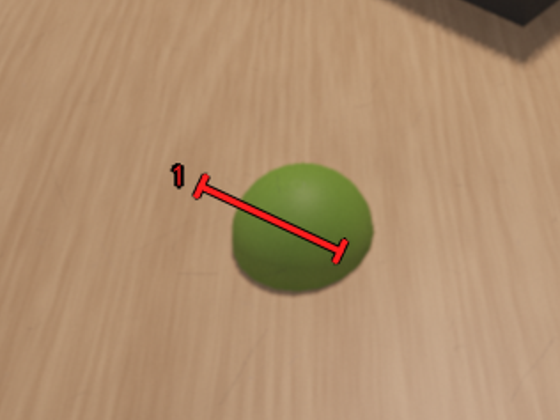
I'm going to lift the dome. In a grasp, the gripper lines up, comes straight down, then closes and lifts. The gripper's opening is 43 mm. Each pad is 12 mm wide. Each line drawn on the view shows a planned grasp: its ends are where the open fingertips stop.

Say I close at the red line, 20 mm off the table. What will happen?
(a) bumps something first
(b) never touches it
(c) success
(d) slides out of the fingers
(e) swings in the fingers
b
